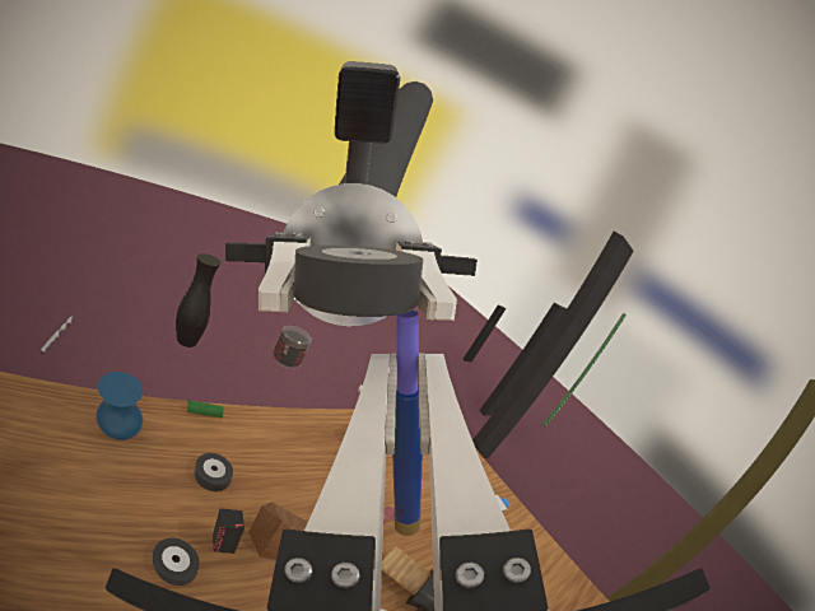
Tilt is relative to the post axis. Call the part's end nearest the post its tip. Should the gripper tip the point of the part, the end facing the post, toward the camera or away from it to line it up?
Away from it
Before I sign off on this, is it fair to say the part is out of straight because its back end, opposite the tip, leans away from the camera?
Yes
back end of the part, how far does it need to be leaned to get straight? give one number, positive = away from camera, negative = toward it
-4°
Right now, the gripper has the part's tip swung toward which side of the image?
Left
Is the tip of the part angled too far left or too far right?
Too far left
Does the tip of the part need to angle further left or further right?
Further right
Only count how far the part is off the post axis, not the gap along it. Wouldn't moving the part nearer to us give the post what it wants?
No
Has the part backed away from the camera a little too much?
No
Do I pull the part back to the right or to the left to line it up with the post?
right
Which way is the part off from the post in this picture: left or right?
left
